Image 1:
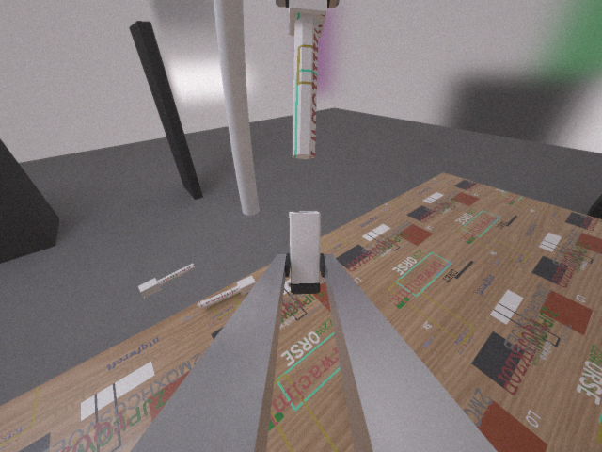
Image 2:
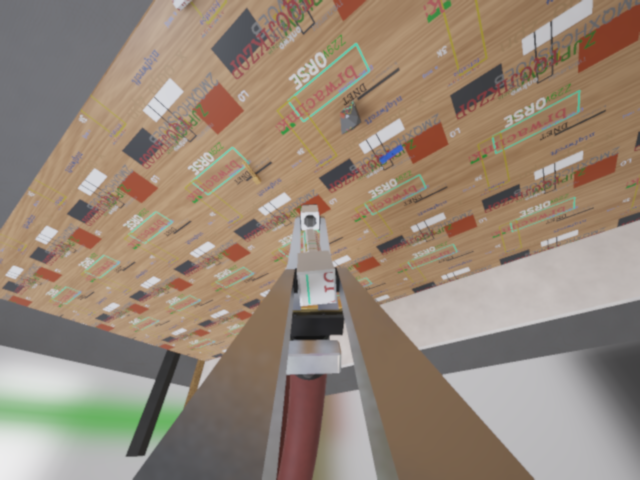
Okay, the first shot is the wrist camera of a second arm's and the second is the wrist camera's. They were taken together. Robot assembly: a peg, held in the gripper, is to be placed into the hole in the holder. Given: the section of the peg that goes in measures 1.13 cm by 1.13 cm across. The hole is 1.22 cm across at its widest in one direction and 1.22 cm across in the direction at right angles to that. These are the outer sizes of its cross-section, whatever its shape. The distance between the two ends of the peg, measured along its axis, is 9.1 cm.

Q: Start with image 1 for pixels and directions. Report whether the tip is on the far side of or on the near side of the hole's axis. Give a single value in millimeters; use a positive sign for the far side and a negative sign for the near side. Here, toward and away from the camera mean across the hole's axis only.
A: -4.8
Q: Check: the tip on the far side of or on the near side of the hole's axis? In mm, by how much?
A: near side, 4.8 mm
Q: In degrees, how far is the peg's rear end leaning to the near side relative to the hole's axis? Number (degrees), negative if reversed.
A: -1.3
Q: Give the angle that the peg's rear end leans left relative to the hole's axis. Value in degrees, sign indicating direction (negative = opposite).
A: -1.9
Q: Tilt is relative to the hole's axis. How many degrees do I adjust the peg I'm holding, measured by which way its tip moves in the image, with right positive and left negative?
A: 1.9°
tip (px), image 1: (303, 156)
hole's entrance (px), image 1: (304, 212)
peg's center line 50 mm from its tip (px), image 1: (305, 53)
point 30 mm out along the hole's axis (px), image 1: (303, 156)
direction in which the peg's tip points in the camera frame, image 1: [-0.02, 1.00, 0.09]
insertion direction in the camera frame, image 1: [0.01, 0.99, 0.12]
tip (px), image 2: (310, 235)
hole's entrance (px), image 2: (310, 221)
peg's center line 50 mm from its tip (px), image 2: (313, 257)
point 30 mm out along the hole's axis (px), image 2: (310, 230)
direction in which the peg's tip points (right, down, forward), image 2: [-0.07, -0.29, 0.96]
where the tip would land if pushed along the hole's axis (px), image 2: (310, 226)
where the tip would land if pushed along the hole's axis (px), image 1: (303, 212)
